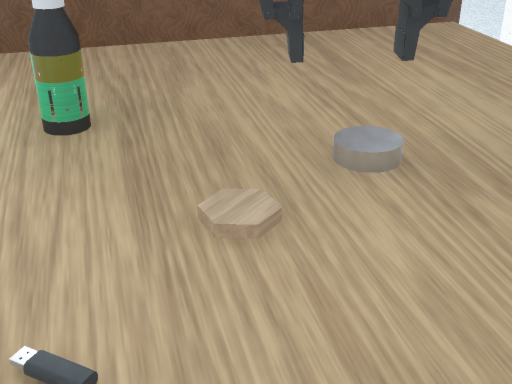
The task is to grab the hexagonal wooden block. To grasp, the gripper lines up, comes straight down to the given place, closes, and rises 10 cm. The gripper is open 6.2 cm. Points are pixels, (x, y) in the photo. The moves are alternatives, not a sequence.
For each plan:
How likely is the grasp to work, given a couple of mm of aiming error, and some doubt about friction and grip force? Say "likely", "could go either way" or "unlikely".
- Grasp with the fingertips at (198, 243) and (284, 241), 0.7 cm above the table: unlikely
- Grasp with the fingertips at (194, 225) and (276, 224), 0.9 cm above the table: could go either way
